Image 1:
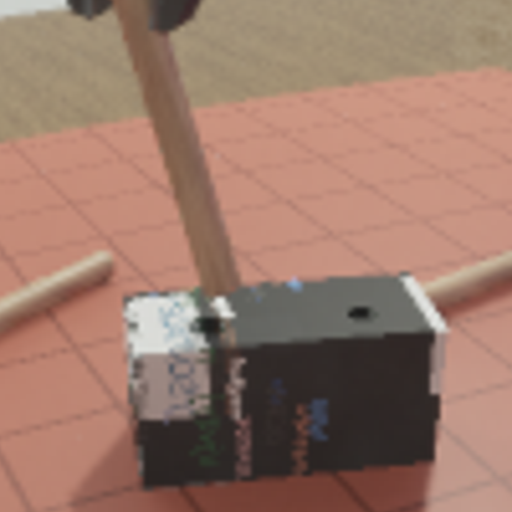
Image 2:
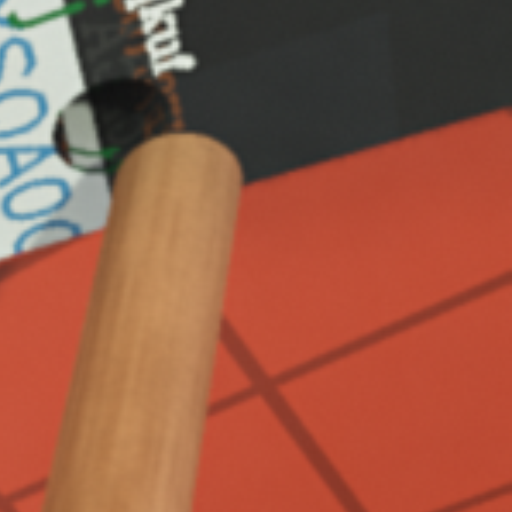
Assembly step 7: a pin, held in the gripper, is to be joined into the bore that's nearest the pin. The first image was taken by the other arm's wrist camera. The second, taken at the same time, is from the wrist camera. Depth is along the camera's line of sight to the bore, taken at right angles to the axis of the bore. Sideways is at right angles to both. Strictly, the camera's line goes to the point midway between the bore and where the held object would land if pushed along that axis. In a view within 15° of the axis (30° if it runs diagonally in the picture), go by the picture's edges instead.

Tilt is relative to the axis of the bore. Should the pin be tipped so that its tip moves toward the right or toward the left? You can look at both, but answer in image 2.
Its tip should move toward the left.

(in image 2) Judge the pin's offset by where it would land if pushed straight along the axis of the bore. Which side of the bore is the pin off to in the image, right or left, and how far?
Right, 4.0 mm

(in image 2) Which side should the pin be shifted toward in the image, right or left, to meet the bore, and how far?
Left, 4.0 mm

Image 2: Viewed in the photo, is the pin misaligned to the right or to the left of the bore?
Right
